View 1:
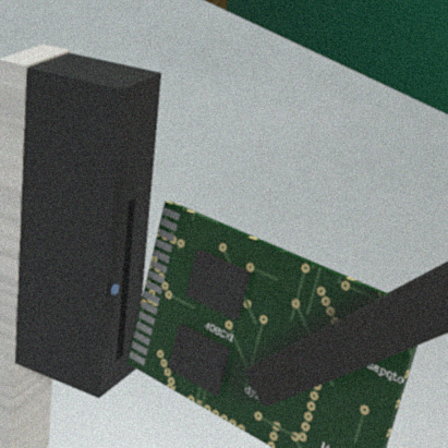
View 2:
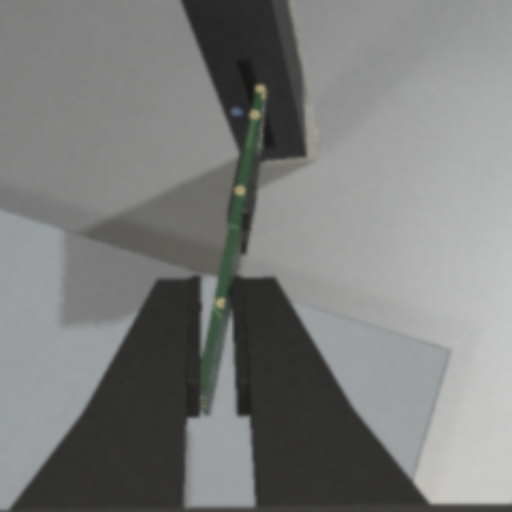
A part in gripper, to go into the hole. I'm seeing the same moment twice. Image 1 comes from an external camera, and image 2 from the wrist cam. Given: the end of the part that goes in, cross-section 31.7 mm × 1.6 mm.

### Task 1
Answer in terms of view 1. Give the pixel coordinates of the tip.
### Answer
(147, 283)

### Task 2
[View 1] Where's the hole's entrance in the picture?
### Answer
(125, 281)

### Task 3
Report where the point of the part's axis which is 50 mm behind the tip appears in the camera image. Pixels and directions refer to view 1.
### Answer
(395, 407)

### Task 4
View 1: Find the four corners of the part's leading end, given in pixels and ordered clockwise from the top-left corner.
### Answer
(163, 200), (169, 200), (131, 361), (126, 363)

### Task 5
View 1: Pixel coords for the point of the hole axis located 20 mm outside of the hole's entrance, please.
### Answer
(224, 315)

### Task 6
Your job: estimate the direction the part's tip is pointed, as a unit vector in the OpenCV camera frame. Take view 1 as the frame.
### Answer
[-0.64, -0.31, 0.70]

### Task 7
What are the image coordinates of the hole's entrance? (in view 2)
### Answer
(258, 108)

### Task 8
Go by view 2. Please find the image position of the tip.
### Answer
(258, 126)

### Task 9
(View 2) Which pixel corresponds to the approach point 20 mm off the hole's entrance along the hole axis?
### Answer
(262, 207)

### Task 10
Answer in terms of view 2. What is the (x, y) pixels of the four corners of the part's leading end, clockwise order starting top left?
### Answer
(257, 83), (266, 85), (259, 162), (251, 161)

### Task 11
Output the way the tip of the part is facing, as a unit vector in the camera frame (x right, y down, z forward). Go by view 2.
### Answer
[0.19, -0.92, 0.34]

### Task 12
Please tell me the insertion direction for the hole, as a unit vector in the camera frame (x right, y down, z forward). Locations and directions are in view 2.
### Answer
[-0.01, -0.92, 0.39]

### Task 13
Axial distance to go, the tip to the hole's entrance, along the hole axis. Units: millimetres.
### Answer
4 mm

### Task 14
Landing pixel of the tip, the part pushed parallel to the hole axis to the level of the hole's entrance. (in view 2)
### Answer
(257, 105)

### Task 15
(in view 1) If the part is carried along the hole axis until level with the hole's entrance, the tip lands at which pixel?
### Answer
(126, 275)

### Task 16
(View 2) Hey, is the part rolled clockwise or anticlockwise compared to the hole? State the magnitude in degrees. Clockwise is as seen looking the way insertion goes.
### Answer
clockwise, 11°

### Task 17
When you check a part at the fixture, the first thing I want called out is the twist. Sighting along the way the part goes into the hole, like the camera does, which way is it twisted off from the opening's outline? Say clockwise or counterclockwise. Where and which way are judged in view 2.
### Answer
clockwise

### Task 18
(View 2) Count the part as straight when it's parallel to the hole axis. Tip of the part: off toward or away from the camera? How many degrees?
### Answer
Toward, 2°

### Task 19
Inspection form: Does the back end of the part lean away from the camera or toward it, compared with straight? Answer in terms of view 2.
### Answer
The back end leans 2° away from the camera.

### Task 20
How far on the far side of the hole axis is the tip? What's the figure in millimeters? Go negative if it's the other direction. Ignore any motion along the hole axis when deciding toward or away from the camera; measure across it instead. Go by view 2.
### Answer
-1

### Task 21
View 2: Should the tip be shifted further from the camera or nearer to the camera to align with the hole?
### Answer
further
